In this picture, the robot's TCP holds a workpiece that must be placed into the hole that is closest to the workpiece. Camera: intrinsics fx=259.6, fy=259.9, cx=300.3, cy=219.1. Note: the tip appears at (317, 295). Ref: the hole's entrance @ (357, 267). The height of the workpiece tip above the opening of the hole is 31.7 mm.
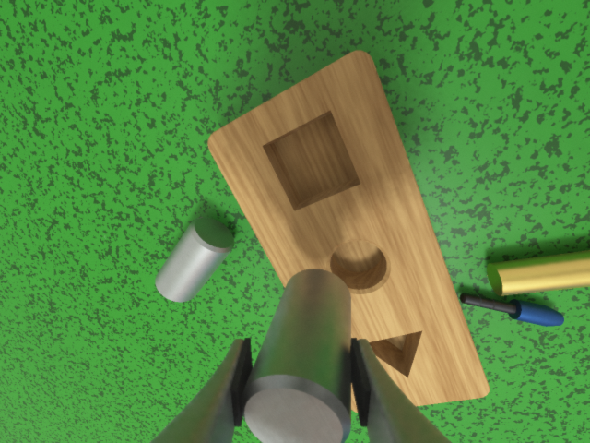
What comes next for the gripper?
Shift the workpiece 19.0 mm to the right and 1.6 mm away from the viewer. Then slide it straight in.
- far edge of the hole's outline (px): (355, 291)
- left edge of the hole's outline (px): (329, 264)
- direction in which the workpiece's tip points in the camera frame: [0.18, -0.34, 0.92]
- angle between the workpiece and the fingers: 10.8°
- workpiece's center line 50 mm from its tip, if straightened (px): (296, 403)
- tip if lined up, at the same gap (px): (359, 303)
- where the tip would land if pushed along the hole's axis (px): (324, 261)
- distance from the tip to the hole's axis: 19.0 mm
